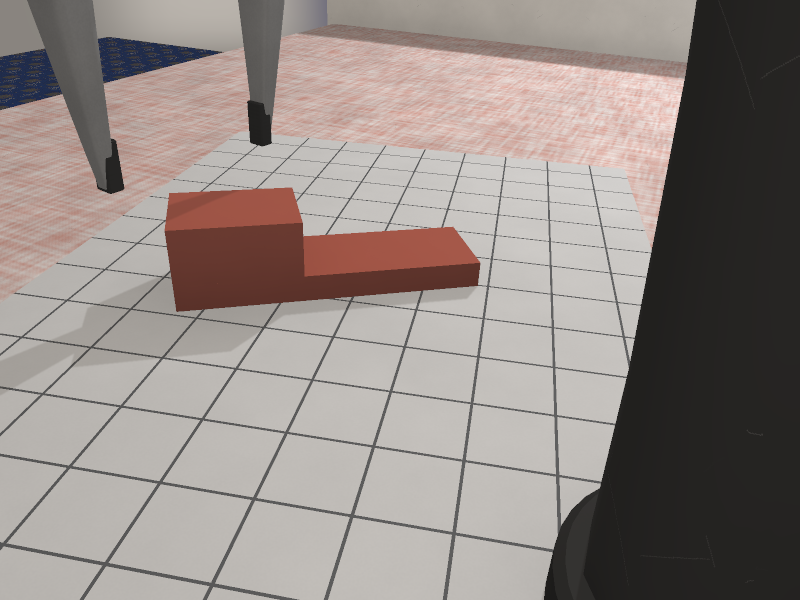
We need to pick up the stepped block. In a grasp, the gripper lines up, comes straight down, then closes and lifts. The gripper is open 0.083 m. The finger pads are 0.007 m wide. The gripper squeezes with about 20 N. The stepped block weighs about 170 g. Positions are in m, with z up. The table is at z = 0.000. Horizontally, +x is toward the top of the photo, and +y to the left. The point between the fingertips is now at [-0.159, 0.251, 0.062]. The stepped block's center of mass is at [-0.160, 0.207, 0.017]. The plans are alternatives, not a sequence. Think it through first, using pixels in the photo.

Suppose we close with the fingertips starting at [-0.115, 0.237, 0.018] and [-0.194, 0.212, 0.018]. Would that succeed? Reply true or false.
Open fingertips: [245, 213] and [265, 281]
Their height above the table: 0.018 m
Way in: clear.
The fingers overlap it by 0.025 m from their tips.
Width at the pads: 0.047 m
Once gripped, the pads press on it about 5° from head-on.
Weight: about 170 g
Center of mass: [287, 251], 0.016 m horizontally from the middle of where it's gripped
The pads can hold that.
Answer: true

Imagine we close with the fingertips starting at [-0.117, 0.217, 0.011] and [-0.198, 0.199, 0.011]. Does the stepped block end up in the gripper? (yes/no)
Open fingertips: [280, 228] and [292, 299]
Their height above the table: 0.011 m
Way in: clear.
The fingers overlap it by 0.032 m from their tips.
Width at the pads: 0.046 m
Once gripped, the pads press on it head-on.
Weight: about 170 g
Center of mass: [287, 251], 0.001 m horizontally from the middle of where it's gripped
The pads can hold that.
Answer: yes

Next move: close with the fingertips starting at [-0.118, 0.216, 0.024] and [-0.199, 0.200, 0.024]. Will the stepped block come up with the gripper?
Open fingertips: [280, 207] and [289, 275]
Their height above the table: 0.024 m
Way in: clear.
The fingers overlap it by 0.019 m from their tips.
Width at the pads: 0.046 m
Once gripped, the pads press on it head-on.
Weight: about 170 g
Center of mass: [287, 251], 0.001 m horizontally from the middle of where it's gripped
The pads can hold that.
Answer: Yes.

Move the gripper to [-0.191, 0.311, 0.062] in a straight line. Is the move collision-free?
Path of the gripper's tip: [193, 164] to [37, 182]
Height above the table: 0.062 m to 0.062 m
Nothing is in the way.
Answer: Yes

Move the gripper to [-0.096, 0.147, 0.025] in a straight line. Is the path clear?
Path of the gripper's tip: [193, 164] to [402, 196]
Height above the table: 0.062 m to 0.025 m
After 0.065 m, a finger hits the stepped block at [240, 206].
Answer: No

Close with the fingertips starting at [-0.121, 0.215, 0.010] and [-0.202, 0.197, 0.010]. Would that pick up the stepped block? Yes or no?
Open fingertips: [282, 231] and [295, 304]
Their height above the table: 0.010 m
Way in: clear.
The fingers overlap it by 0.033 m from their tips.
Width at the pads: 0.046 m
Once gripped, the pads press on it head-on.
Weight: about 170 g
Center of mass: [287, 251], 0.000 m horizontally from the middle of where it's gripped
The pads can hold that.
Answer: Yes
